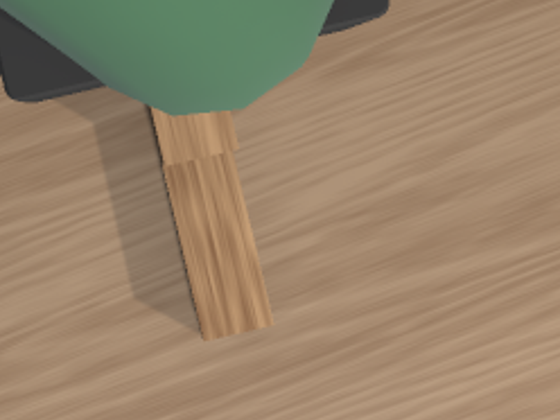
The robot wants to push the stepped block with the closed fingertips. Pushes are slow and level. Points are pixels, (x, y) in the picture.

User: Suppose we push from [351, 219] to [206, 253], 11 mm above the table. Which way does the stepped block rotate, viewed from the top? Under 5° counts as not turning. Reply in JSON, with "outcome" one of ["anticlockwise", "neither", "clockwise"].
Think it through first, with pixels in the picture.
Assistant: In the picture, it goes mostly left.
The center of mass is at [201, 173].
The push's line passes below the center of mass.
Pushing left, below the center of mass, turns it clockwise.
Answer: {"outcome": "clockwise"}
